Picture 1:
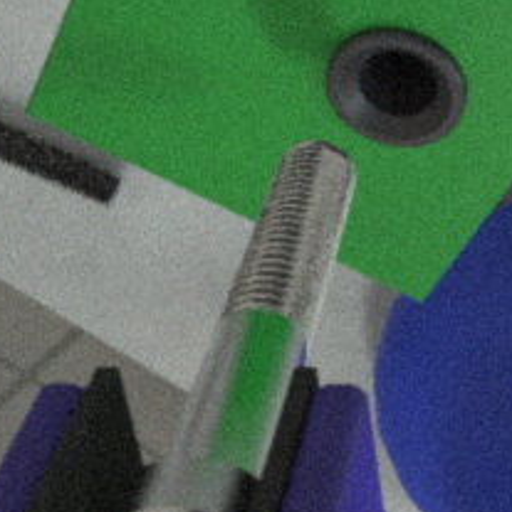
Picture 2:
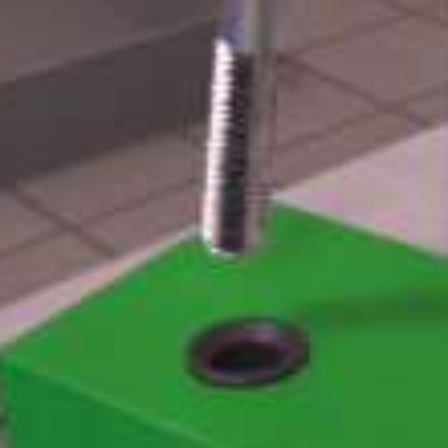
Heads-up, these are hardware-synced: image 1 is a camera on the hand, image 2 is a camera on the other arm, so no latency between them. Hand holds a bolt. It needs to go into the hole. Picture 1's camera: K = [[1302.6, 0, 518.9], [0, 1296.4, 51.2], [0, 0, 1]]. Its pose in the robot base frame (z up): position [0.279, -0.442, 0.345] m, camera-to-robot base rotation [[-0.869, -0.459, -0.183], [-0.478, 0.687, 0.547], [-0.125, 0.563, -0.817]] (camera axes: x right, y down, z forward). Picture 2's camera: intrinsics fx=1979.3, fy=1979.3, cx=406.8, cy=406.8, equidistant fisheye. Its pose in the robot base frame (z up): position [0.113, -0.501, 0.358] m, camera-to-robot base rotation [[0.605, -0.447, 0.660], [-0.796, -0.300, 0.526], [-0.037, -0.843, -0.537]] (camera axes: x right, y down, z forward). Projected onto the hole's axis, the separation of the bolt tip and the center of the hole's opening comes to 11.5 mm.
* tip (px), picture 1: (318, 172)
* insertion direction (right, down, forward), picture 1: [0.13, -0.56, 0.82]
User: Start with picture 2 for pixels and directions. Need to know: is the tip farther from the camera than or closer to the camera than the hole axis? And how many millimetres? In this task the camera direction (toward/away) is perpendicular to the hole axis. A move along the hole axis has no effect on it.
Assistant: farther, 5.9 mm
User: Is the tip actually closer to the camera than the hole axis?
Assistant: no
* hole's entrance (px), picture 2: (246, 346)
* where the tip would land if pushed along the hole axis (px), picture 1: (344, 104)
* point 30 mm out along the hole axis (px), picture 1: (325, 293)
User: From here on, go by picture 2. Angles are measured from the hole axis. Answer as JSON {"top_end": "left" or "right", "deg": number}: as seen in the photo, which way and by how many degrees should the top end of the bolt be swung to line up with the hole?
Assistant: {"top_end": "left", "deg": 8}
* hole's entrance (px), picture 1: (394, 94)
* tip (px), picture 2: (233, 241)
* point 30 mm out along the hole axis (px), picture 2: (226, 122)
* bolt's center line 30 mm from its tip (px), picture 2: (252, 26)
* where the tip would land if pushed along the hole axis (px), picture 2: (240, 322)
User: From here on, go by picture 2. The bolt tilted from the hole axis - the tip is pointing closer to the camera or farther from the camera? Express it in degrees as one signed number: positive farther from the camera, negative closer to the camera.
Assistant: +8
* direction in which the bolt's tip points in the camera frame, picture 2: [-0.12, 0.76, 0.63]
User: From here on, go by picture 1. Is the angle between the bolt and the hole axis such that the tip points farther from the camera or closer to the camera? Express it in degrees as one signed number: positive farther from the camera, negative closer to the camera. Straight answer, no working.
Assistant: +11
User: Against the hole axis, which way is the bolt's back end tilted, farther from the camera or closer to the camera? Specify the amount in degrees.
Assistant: closer, 11 degrees
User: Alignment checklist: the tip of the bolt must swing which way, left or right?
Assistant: right
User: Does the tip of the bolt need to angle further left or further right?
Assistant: Further right
